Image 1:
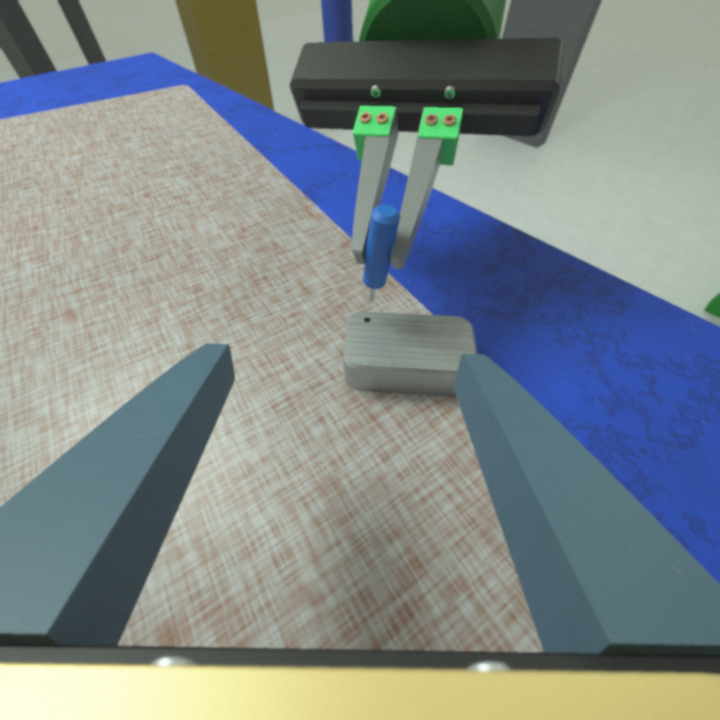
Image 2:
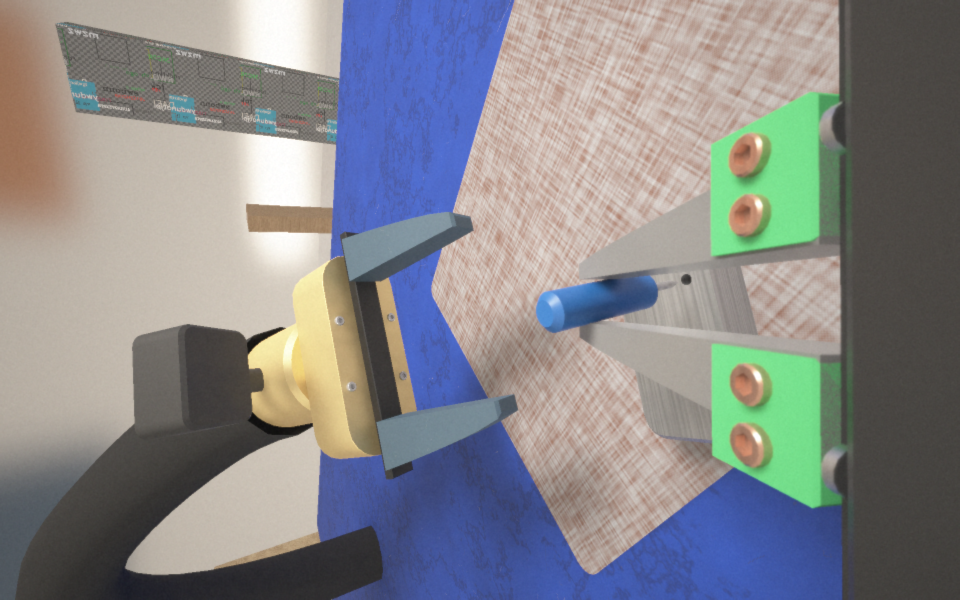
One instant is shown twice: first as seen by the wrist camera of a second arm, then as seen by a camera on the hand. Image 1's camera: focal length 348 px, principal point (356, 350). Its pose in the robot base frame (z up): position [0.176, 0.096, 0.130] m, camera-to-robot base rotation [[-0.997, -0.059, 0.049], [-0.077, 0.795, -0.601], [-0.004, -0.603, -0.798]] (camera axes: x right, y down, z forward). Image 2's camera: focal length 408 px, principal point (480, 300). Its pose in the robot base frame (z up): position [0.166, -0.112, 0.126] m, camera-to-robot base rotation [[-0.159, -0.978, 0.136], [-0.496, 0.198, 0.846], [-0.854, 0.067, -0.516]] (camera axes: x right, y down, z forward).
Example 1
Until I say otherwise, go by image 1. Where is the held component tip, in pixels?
(370, 303)
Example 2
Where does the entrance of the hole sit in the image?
(367, 319)
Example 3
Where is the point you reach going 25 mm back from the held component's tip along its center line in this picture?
(376, 268)
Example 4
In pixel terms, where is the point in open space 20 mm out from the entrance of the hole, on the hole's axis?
(368, 292)
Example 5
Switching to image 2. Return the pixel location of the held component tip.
(677, 282)
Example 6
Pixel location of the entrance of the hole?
(686, 279)
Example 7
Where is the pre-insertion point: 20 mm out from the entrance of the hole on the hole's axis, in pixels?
(649, 282)
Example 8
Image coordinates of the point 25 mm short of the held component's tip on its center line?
(624, 294)
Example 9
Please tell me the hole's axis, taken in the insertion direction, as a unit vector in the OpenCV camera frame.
[0.85, -0.07, 0.52]
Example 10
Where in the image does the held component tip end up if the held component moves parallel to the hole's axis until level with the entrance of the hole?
(694, 281)
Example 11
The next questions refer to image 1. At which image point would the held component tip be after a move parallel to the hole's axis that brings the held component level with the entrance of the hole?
(369, 316)
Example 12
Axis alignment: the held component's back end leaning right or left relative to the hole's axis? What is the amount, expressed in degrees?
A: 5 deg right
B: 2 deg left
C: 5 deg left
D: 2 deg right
A
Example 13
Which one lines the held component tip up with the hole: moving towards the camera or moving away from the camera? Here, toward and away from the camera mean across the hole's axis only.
towards
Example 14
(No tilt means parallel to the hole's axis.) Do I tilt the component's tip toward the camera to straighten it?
Yes.
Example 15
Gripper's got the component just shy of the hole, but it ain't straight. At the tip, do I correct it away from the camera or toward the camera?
Toward
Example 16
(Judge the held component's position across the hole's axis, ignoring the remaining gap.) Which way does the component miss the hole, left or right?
right
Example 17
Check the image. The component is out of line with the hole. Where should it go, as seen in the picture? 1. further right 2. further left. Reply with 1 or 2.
2
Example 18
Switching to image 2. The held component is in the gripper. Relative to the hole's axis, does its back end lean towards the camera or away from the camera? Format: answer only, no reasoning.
away
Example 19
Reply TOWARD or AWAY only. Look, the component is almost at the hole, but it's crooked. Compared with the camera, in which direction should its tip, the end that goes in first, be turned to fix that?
AWAY
